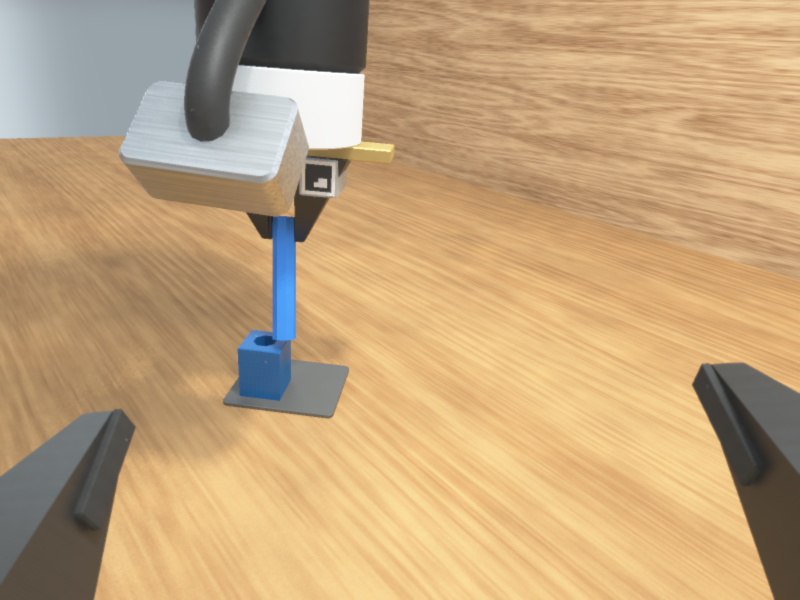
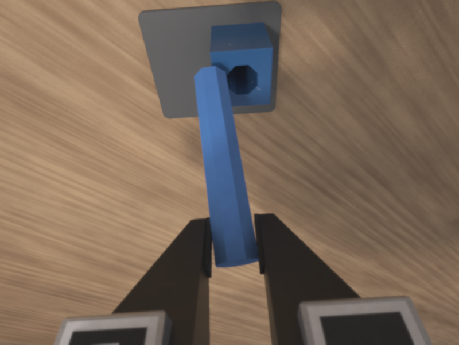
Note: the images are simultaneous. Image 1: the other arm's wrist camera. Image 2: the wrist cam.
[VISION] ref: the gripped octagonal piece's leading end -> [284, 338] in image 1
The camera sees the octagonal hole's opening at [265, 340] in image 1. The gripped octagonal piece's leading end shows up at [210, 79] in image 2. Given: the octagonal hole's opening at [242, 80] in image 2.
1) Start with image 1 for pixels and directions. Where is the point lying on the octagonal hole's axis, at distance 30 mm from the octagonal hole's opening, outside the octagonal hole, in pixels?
[263, 286]
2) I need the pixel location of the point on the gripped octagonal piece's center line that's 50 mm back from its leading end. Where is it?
[284, 238]
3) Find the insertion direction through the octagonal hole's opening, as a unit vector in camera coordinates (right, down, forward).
[-0.08, 0.91, 0.40]
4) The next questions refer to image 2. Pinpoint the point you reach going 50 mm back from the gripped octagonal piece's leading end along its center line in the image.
[231, 221]
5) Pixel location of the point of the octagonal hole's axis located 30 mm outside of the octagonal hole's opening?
[248, 129]
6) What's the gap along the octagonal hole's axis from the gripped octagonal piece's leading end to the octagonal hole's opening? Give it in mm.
4.3 mm
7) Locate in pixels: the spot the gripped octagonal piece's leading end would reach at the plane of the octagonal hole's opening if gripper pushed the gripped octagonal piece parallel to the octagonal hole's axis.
[210, 73]
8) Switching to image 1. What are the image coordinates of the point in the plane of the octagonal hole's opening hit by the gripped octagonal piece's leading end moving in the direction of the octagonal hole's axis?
[284, 346]
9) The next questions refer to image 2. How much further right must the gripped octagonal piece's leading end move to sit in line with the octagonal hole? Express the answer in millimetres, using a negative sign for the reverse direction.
11.1
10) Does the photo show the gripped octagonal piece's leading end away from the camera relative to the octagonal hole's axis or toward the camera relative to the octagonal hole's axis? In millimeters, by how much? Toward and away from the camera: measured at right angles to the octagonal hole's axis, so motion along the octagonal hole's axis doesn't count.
Toward, 3.2 mm
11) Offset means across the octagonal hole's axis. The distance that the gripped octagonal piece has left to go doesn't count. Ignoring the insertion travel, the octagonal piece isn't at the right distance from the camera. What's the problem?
It's too close to the camera.
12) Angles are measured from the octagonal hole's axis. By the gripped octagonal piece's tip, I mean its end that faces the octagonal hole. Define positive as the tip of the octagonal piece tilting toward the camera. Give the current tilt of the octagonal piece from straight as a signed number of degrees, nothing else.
20
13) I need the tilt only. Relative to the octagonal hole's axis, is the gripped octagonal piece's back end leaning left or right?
Right
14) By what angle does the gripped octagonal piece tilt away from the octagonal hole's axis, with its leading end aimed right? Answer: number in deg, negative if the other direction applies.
-6
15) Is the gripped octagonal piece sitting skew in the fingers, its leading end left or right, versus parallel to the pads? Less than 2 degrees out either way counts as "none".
Left
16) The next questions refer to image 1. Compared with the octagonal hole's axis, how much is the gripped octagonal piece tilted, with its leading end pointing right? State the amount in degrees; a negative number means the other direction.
-1
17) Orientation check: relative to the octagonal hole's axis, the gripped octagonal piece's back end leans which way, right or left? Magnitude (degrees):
Right, 1 degree
